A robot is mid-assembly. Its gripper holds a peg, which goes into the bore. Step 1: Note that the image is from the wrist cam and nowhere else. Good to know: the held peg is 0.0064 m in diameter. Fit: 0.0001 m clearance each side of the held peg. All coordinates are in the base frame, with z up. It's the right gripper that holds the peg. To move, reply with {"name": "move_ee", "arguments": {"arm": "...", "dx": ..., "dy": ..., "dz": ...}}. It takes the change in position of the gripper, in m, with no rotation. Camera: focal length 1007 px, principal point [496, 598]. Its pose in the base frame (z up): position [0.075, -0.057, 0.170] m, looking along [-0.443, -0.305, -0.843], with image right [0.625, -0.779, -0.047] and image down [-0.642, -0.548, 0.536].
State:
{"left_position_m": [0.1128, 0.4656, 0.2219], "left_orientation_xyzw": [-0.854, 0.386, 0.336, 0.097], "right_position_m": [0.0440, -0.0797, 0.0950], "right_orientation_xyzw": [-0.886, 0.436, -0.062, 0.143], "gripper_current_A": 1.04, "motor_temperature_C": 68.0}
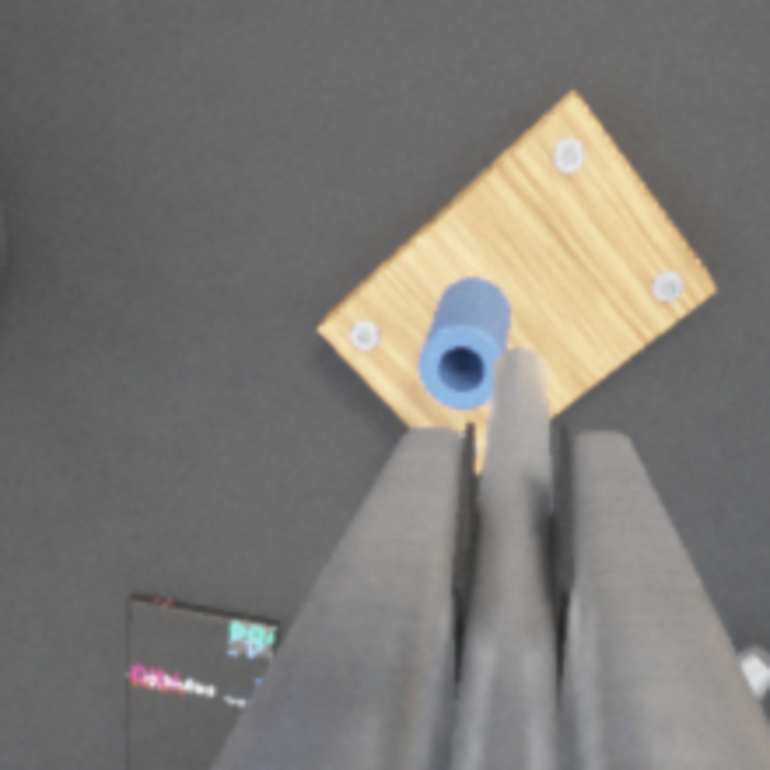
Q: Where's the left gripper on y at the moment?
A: 0.4656 m
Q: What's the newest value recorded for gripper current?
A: 1.04 A
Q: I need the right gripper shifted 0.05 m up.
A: {"name": "move_ee", "arguments": {"arm": "right", "dx": 0.0000, "dy": 0.0000, "dz": 0.0500}}
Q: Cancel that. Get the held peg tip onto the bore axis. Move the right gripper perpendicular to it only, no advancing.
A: {"name": "move_ee", "arguments": {"arm": "right", "dx": -0.0119, "dy": 0.0016, "dz": 0.0000}}
